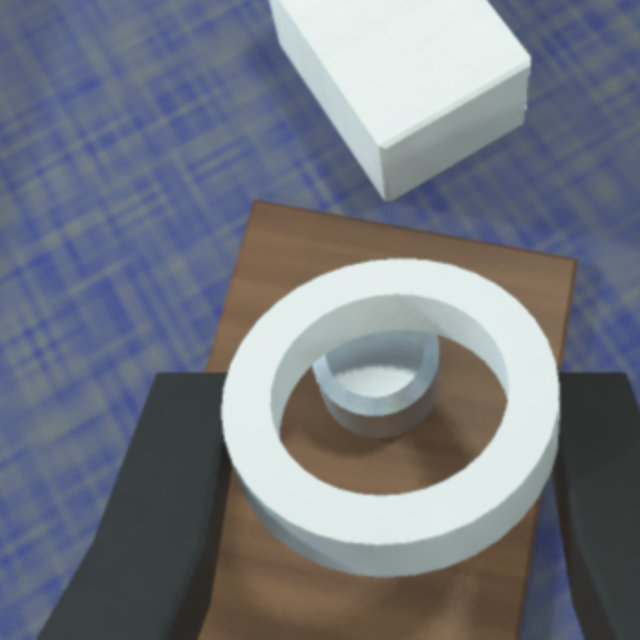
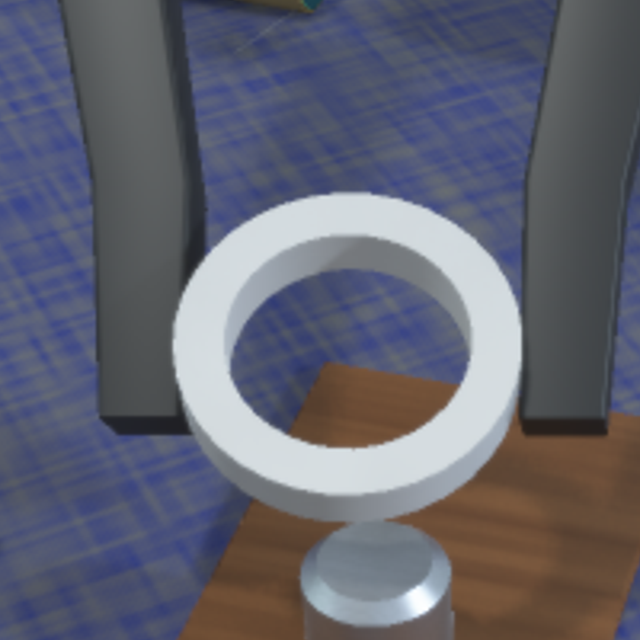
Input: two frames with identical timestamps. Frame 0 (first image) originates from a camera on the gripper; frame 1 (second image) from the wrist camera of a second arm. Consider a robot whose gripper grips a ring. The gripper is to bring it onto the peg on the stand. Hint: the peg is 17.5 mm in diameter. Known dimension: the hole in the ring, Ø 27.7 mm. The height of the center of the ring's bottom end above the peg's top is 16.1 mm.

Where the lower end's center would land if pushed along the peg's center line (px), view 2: (358, 477)
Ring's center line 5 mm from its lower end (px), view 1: (390, 398)
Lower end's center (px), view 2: (350, 371)
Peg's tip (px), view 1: (374, 347)

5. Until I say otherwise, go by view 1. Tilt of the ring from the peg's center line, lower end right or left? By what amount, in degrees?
3° right

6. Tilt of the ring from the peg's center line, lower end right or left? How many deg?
3° right
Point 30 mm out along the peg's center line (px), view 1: (360, 270)
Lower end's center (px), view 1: (394, 423)
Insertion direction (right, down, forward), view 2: [0.00, 0.69, 0.73]
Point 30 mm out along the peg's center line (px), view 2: (360, 354)
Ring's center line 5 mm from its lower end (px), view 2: (349, 349)
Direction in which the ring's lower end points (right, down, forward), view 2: [-0.03, 0.39, 0.92]

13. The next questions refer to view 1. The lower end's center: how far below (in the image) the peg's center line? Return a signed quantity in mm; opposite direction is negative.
14.2
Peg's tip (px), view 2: (374, 560)
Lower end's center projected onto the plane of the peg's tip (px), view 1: (399, 453)

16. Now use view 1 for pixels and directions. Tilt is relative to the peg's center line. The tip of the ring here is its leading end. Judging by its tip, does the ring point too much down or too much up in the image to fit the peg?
down

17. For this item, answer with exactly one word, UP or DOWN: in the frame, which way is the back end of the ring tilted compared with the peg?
UP

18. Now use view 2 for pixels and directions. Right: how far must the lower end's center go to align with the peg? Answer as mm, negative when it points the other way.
1.2

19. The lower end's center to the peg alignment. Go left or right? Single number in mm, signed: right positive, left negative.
1.2

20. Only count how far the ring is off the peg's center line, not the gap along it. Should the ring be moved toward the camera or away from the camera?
toward the camera

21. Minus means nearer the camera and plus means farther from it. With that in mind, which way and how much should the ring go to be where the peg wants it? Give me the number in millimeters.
-14.5 mm

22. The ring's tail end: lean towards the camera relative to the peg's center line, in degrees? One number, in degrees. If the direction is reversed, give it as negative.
21
